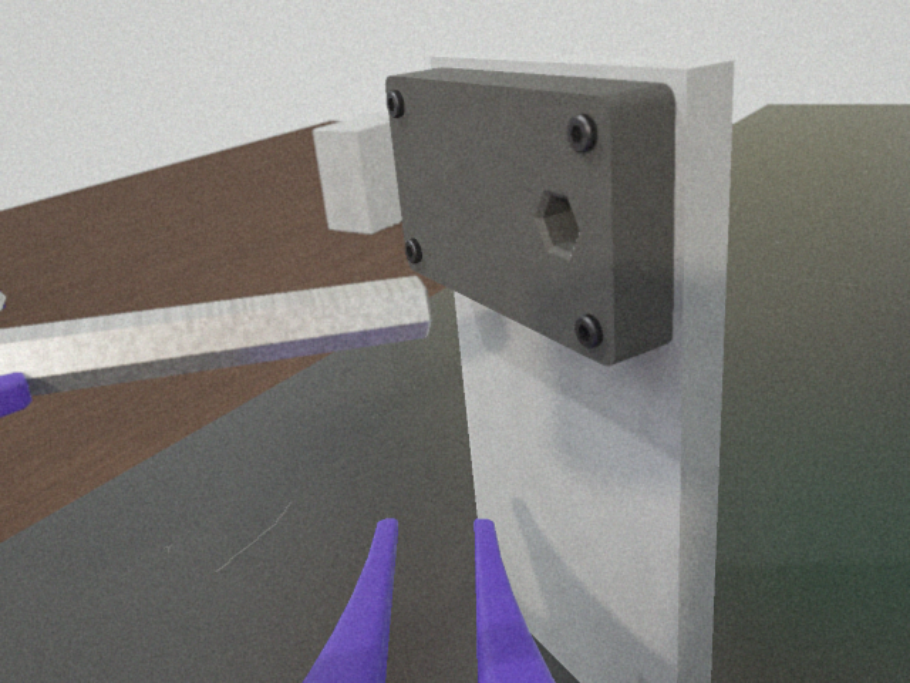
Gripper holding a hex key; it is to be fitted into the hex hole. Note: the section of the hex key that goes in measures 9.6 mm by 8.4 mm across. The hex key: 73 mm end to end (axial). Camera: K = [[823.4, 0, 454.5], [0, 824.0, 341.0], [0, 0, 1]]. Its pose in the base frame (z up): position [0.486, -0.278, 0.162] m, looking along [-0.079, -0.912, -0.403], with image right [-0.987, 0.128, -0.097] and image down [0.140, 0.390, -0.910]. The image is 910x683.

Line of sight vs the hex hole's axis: 55.3°
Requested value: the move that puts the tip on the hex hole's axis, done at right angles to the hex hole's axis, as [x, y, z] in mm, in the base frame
[-0.1, 0.2, 7.2]
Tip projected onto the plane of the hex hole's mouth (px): (557,266)
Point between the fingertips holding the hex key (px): (13,336)
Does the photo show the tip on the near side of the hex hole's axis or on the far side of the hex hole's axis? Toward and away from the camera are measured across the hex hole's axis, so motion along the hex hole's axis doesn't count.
Far side
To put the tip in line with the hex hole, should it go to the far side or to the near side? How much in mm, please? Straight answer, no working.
2.9 mm to the near side
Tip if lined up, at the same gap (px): (420,262)
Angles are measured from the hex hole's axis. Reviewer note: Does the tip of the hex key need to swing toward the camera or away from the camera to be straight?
The tip needs to swing 11.7° away from the camera.
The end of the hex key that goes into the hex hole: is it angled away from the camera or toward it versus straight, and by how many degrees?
Toward the camera, 11.7°
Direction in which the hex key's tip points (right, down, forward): [0.96, -0.14, 0.25]
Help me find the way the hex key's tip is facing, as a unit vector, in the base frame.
[-0.98, -0.16, -0.06]
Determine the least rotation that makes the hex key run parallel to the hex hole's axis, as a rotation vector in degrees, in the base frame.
[-1, 3, 14]
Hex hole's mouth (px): (556,224)
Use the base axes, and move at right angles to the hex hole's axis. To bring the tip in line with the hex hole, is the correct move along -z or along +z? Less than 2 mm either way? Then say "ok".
+z
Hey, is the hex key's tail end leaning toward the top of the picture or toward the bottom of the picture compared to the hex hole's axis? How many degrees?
8.5° up
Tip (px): (424,306)
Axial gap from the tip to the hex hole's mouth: 25.7 mm
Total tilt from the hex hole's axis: 14.4°
